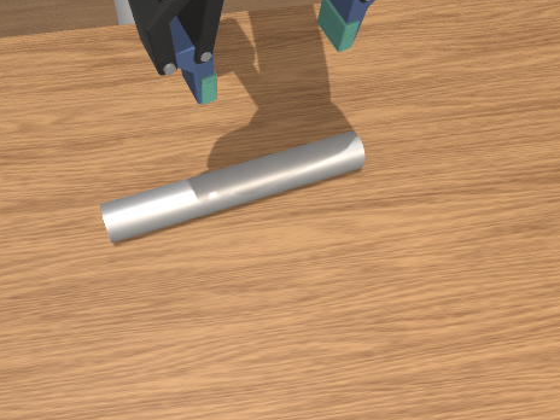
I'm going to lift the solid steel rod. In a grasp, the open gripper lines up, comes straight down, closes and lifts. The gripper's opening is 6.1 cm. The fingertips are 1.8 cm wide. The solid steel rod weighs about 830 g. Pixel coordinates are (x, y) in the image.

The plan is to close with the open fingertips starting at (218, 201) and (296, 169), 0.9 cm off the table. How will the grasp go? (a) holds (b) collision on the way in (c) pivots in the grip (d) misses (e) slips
b
